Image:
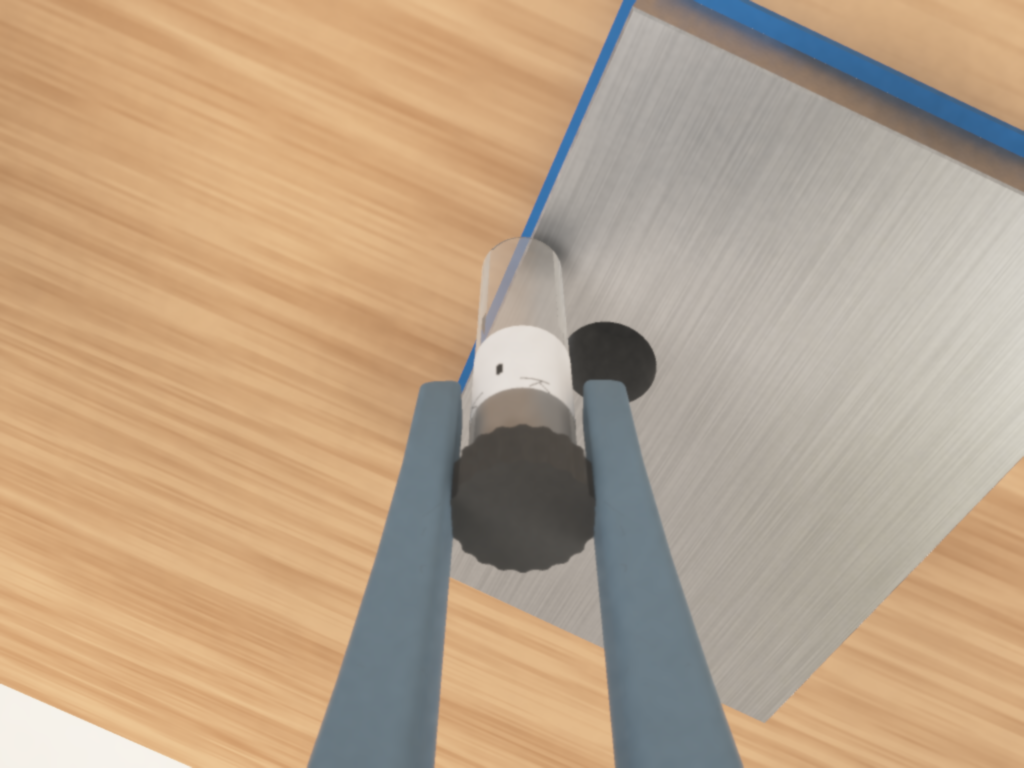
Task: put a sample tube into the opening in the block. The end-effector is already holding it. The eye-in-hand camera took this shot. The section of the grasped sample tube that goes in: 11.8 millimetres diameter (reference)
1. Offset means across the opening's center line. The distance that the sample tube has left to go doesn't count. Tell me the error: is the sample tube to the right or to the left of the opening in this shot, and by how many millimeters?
To the left, 17.6 millimeters

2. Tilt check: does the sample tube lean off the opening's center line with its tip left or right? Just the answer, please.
left

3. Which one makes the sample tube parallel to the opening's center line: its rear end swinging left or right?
left

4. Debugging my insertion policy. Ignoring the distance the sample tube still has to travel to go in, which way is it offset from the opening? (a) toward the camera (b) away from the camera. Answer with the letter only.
a

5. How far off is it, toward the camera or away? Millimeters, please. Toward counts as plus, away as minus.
+12.8 mm

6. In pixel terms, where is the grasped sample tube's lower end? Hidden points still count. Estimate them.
(521, 270)

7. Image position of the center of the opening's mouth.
(608, 364)

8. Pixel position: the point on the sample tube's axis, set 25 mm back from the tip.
(522, 361)

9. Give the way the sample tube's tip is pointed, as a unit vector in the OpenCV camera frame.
[0.01, -0.56, 0.83]

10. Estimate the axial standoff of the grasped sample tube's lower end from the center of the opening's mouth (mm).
5.5 mm

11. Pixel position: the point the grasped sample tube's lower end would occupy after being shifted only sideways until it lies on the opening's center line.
(603, 382)

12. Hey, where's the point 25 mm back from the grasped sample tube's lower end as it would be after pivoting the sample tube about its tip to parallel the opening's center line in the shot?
(477, 352)

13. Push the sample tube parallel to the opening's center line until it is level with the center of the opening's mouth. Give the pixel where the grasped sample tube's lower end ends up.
(529, 256)
